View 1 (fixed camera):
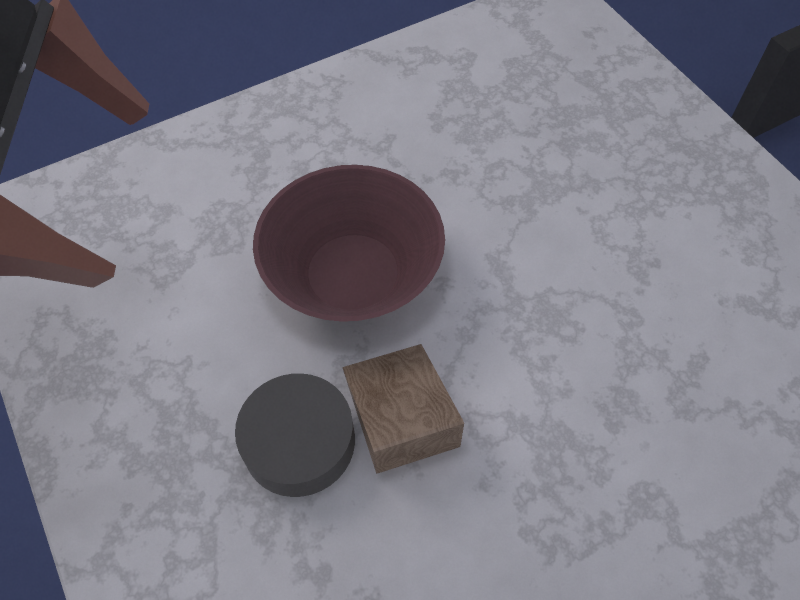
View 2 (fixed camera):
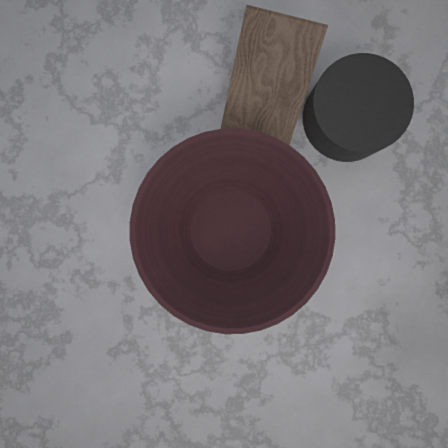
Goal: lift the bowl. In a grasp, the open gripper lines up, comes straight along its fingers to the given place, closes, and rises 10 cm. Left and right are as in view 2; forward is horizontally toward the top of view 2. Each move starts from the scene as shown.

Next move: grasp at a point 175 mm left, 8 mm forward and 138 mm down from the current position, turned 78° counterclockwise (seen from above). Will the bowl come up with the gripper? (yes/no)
no

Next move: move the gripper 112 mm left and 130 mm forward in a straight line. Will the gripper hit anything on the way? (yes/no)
no

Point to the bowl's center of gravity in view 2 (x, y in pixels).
[231, 230]

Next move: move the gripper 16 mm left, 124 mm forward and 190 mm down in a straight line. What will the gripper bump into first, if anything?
The cylinder

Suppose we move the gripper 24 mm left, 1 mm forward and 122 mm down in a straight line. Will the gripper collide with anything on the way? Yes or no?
No
